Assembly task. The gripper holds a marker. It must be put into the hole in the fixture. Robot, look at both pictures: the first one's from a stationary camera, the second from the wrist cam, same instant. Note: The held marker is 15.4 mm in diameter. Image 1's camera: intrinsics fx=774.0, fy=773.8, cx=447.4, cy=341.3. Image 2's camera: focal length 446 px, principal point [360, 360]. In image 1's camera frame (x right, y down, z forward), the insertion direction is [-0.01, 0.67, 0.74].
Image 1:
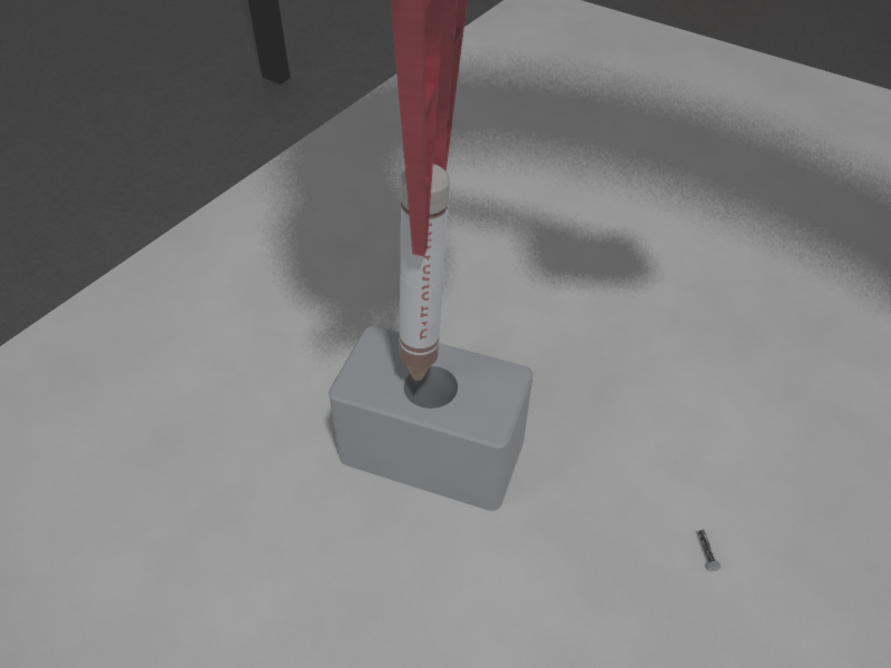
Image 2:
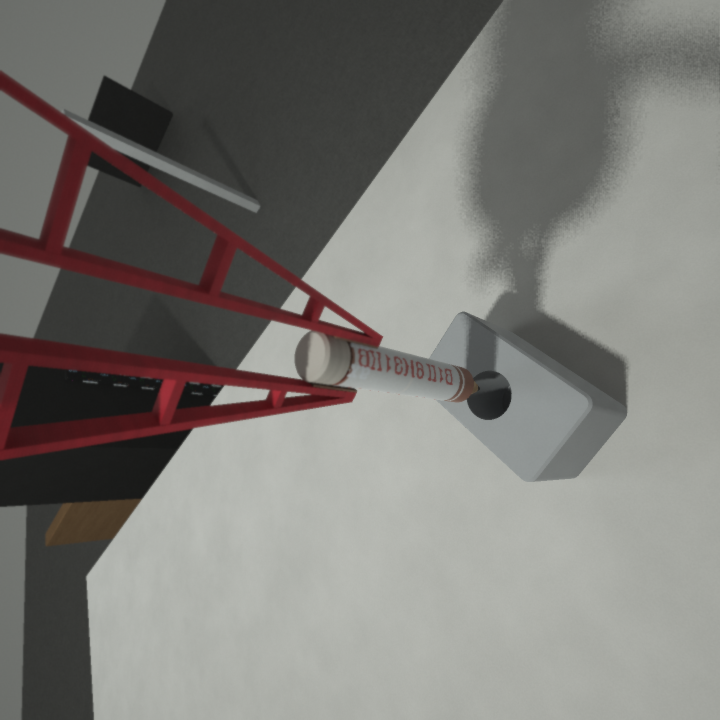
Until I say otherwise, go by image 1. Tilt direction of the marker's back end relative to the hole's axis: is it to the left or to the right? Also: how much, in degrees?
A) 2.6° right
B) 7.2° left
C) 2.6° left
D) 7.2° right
A
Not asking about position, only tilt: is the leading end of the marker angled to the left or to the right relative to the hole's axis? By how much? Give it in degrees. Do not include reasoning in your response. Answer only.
2.6° left
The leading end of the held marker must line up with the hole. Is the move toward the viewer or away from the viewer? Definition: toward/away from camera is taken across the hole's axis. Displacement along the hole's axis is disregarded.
toward
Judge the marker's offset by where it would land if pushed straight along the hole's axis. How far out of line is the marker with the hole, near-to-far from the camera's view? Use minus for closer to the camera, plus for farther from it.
+1.6 mm
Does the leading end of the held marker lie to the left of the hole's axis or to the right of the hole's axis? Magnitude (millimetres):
5.5 mm left
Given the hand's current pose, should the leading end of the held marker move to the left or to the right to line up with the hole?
right
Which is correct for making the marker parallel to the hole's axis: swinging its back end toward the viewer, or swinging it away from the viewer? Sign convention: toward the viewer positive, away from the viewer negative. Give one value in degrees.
-0.3
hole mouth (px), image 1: [430, 386]
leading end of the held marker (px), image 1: [417, 383]
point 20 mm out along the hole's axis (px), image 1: [430, 354]
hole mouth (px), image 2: [488, 395]
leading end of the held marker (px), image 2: [478, 388]
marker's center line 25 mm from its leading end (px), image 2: [450, 383]
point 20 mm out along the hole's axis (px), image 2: [464, 390]
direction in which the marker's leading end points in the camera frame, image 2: [0.67, 0.14, 0.73]
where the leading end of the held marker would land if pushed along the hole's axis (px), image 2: [478, 388]
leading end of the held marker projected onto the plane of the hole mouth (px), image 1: [417, 384]
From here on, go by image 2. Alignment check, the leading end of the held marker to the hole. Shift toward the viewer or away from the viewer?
toward
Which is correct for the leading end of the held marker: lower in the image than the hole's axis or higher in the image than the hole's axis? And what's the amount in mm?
2.0 mm higher
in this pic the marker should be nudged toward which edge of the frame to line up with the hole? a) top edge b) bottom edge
b
